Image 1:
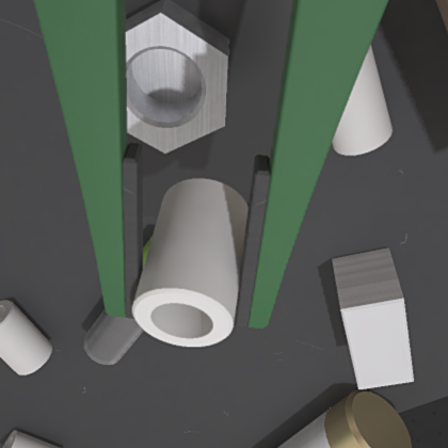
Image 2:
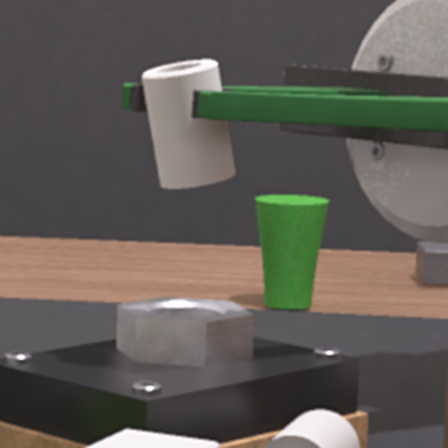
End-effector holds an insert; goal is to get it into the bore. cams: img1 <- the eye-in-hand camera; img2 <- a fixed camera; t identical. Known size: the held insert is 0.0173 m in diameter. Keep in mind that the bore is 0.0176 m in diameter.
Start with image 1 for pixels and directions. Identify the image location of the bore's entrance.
(163, 89)

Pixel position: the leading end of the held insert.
(205, 211)

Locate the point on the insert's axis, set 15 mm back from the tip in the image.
(192, 270)

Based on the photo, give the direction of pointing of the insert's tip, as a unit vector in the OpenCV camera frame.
[0.12, -0.78, 0.62]

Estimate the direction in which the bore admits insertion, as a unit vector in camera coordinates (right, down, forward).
[0.02, -0.66, 0.75]

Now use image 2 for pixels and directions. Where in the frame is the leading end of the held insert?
(198, 179)

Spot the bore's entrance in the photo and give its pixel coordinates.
(185, 309)

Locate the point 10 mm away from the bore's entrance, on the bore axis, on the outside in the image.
(186, 267)

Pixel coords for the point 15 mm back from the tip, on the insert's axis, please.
(187, 115)

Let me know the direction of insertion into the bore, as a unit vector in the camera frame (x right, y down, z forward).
[-0.02, 0.99, 0.16]

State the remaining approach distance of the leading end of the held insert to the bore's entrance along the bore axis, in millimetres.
33 mm

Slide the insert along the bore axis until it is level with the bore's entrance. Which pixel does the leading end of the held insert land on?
(193, 321)

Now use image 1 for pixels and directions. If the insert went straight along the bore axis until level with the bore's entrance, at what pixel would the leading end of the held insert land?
(213, 130)

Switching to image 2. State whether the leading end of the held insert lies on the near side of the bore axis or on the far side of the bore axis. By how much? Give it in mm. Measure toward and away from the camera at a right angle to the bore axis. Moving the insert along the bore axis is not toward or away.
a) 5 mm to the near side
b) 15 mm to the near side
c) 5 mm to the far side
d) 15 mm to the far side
b

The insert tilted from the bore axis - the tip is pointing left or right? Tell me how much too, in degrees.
11 degrees right

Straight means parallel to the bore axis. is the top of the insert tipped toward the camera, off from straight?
yes

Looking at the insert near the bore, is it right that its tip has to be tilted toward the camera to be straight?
Yes

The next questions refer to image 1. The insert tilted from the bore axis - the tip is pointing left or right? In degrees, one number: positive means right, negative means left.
4

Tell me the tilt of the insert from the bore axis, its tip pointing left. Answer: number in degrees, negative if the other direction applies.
-4
